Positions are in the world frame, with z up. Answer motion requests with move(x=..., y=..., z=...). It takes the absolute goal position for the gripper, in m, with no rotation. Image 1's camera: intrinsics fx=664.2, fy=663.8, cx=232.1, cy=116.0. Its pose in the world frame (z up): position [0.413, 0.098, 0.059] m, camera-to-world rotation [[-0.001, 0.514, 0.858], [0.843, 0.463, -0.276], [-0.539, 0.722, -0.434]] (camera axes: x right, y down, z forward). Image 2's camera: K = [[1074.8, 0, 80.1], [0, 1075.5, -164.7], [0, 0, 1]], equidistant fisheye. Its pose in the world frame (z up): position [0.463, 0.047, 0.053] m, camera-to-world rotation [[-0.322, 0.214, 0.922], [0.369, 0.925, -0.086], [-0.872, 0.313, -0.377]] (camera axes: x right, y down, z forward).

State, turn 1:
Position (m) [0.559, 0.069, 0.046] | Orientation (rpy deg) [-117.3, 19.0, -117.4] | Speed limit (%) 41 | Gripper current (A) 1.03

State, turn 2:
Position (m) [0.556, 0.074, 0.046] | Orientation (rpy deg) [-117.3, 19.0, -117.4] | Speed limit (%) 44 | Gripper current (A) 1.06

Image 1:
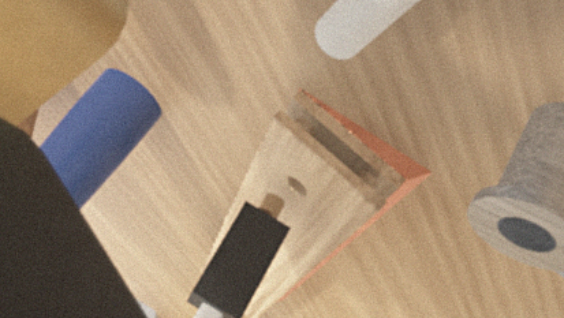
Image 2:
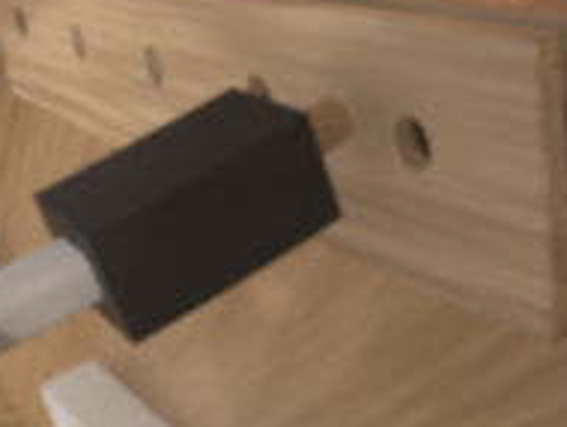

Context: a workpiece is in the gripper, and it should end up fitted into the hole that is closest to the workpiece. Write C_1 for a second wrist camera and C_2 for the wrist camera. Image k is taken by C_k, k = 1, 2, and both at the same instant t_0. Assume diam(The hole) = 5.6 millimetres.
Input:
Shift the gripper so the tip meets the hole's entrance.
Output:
move(x=0.549, y=0.078, z=0.044)
